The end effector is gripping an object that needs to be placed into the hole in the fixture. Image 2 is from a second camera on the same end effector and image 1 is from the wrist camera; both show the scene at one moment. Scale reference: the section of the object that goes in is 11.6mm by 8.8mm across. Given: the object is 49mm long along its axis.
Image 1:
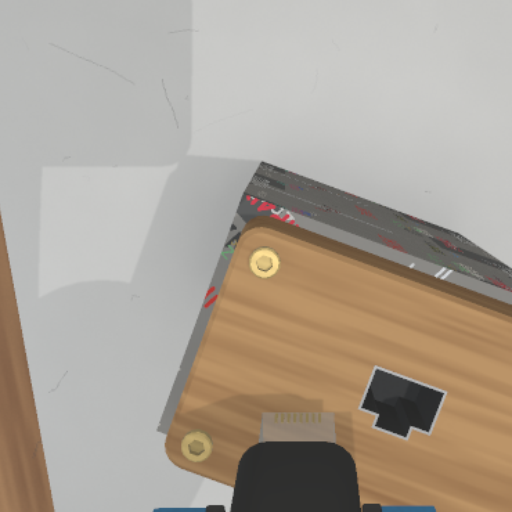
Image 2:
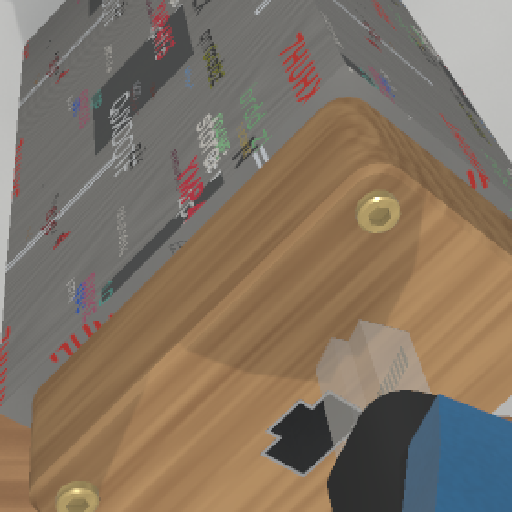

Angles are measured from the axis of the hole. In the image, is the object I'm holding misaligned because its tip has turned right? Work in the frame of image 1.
Yes
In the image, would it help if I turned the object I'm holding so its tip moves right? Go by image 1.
No
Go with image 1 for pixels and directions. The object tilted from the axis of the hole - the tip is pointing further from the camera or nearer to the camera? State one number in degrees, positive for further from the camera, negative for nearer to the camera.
-3
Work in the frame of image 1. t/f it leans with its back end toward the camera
false
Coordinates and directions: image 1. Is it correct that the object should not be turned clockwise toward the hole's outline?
No
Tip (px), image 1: (298, 431)
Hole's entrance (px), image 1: (402, 400)
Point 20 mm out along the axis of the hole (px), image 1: (421, 447)
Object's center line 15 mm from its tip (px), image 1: (297, 476)
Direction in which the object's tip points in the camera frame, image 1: [0.05, -0.14, 0.99]
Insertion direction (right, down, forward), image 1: [0.02, -0.07, 1.00]
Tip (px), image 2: (364, 361)
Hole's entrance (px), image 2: (316, 434)
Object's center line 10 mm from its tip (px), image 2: (381, 418)
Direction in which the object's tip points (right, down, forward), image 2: [-0.20, -0.41, 0.89]
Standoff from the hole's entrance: 6 mm
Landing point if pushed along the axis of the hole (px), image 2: (352, 327)
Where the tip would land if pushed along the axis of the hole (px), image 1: (297, 416)
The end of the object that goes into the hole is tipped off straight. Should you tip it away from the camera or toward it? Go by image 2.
toward
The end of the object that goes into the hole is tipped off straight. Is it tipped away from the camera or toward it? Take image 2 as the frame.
away
